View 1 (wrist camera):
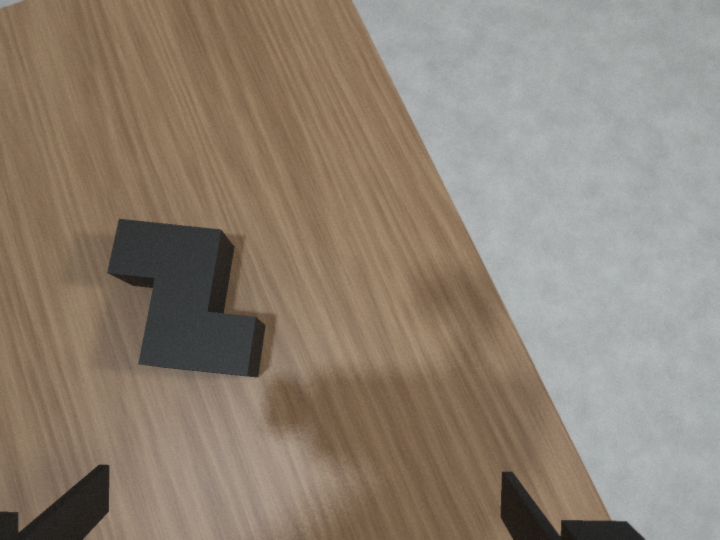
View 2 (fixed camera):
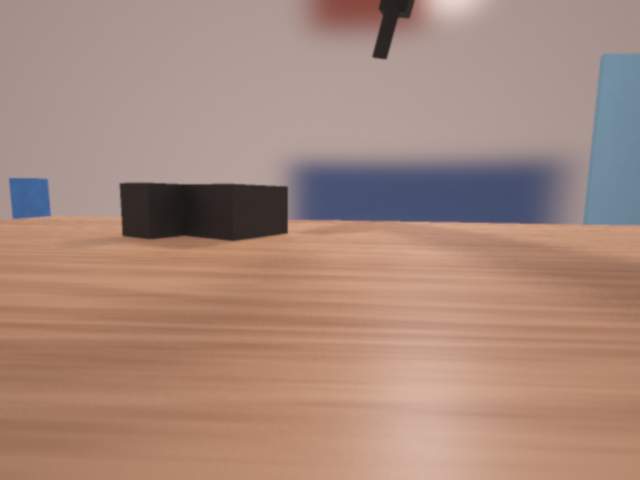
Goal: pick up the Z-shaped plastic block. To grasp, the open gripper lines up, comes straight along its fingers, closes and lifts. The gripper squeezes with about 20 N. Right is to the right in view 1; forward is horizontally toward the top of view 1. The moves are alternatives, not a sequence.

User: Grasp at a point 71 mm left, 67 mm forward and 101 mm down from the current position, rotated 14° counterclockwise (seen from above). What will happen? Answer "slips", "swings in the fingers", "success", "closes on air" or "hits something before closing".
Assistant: closes on air

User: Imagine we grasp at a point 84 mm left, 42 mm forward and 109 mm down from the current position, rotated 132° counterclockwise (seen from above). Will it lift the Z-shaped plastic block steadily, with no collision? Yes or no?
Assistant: No

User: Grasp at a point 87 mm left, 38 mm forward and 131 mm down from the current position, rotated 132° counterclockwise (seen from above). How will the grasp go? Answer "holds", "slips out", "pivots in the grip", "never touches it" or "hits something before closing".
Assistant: slips out

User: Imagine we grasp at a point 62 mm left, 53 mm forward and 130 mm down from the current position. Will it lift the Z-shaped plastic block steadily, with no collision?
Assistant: Yes.

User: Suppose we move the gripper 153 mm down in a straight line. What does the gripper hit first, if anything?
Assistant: The table

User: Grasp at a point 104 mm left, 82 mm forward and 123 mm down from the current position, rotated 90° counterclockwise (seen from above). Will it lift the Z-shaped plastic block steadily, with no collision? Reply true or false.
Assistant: true

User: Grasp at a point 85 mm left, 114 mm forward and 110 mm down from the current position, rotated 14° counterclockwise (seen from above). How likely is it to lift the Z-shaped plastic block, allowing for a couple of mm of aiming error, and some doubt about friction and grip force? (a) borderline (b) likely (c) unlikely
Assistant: c

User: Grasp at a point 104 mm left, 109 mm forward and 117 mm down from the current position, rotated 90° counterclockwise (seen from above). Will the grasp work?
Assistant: Yes

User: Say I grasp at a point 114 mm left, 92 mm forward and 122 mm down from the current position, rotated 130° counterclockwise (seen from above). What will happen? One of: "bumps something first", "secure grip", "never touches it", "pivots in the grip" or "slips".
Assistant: bumps something first

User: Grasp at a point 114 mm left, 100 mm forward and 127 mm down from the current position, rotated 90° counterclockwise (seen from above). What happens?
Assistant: It's held firmly, and lifts cleanly.
